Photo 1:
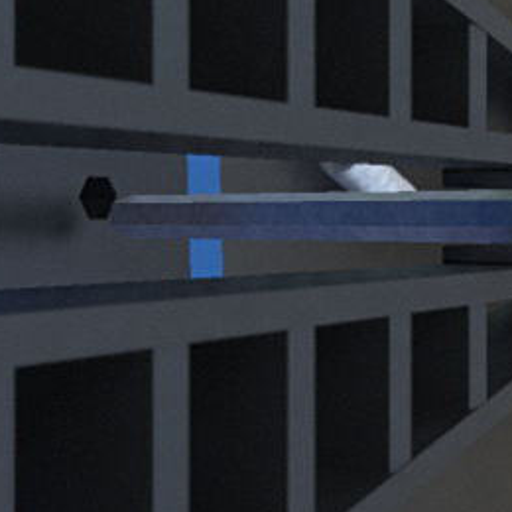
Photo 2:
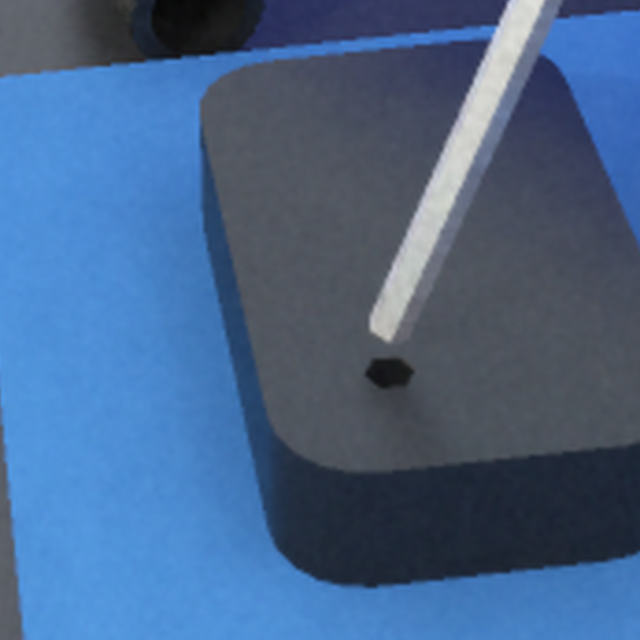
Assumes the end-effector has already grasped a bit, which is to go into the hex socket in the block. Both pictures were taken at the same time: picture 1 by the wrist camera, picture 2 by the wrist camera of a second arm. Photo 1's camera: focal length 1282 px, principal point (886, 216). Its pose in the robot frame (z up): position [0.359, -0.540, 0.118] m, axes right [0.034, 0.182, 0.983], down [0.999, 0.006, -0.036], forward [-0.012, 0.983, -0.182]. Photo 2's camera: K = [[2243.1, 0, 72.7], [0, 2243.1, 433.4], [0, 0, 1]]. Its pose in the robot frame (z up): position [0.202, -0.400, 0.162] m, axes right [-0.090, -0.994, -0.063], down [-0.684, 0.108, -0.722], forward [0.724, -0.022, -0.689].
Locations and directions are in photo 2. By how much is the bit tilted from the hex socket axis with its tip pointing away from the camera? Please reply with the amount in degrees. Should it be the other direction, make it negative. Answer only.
-6

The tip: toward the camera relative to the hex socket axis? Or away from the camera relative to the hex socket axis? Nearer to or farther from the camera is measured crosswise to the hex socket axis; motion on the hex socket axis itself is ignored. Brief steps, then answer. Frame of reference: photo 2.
Photo 2: tip at (387, 331), hex socket at (389, 371)
Photo 1: tip at (128, 216), hex socket at (99, 197)
Let g be the gap along the axis, d the offset away from photo 2's camera, and s the offset to the right in photo 2
s ≈ -0.3 mm
In photo 2 it looks 3.7 mm out along the axis: 0.74 g + 0.67 d = 3.7
In photo 1 it looks 1.9 mm across the axis (down is positive): 0.96 d - 0.27 s = 1.9
Solving: g = 3.3 mm, d = 1.9 mm
Final answer: away

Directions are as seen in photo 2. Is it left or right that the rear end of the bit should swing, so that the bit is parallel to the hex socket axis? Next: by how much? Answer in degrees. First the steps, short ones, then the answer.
Tip at (387, 331)
30 mm back along its center line: (511, 54)
If it were straight, that would be at (399, 57)
The difference has a component of 112.7 px right
At about 12.21 px/mm, that's 112.7 / 12.21 = 9.2 mm
Its rear end leans asin(9.2 / 30) = 18° that way, so its tip points left
Final answer: left, 18 deg

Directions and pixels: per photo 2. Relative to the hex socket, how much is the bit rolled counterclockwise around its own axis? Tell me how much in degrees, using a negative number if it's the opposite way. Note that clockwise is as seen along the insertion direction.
22
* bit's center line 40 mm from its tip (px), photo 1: (419, 216)
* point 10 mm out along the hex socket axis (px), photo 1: (191, 193)
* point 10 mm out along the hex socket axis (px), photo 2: (393, 288)
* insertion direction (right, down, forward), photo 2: [0.06, 0.72, 0.69]
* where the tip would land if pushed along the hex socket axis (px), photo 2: (386, 357)
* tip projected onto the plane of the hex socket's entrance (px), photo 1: (98, 217)

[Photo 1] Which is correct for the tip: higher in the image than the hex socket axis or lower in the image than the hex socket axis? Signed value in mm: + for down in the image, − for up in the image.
1.9
